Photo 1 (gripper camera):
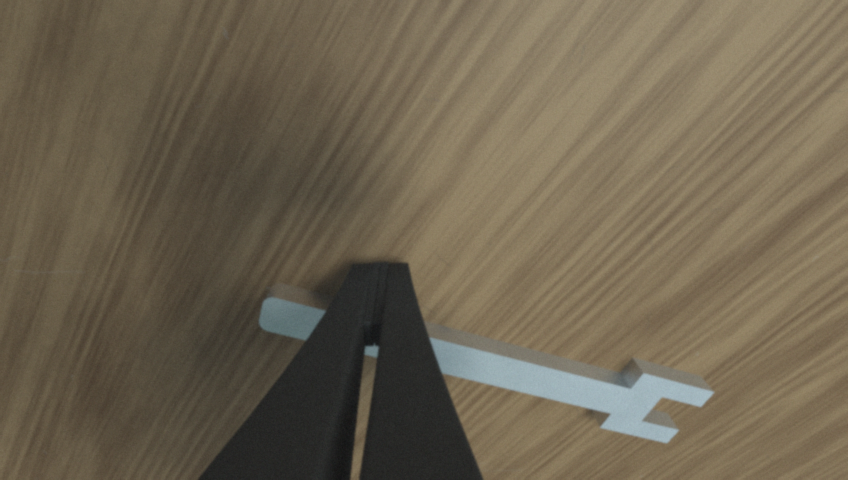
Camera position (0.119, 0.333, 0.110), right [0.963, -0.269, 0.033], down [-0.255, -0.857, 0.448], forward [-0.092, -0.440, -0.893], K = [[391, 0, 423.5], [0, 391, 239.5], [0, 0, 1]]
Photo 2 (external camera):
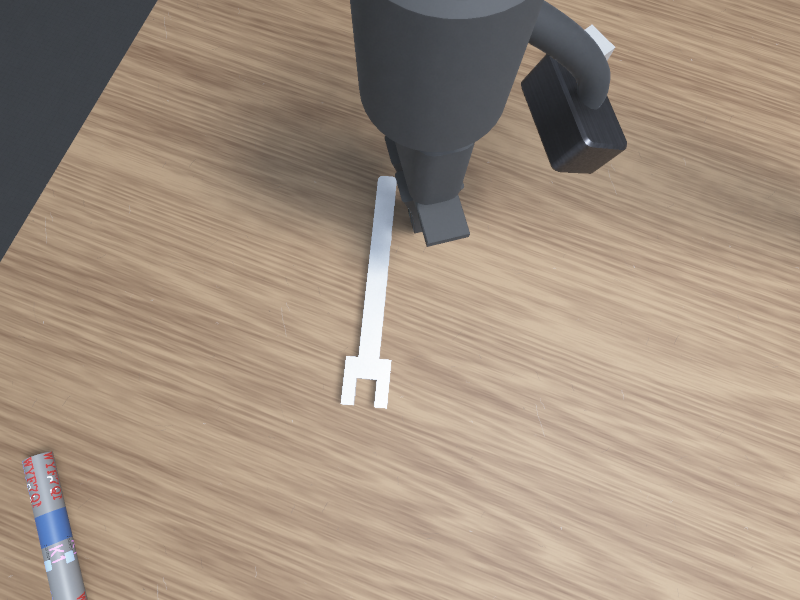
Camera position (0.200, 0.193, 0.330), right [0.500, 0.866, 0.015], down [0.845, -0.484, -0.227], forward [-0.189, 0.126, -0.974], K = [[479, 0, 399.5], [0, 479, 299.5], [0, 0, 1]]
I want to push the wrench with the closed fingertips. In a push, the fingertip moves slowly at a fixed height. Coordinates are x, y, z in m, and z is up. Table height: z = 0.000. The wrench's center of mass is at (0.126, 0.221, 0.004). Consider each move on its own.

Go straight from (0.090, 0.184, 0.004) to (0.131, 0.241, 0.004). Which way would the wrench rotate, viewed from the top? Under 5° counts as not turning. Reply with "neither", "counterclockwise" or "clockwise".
clockwise

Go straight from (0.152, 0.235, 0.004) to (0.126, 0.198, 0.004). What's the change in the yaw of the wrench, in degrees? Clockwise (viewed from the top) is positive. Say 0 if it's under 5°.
20

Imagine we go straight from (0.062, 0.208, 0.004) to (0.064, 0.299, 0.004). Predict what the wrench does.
It slides, and turns clockwise by about 20° (seen from above).

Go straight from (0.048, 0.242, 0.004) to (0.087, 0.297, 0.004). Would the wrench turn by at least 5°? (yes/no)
yes

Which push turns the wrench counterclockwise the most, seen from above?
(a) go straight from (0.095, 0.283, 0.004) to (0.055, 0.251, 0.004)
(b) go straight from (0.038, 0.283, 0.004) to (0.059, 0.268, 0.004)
(a)
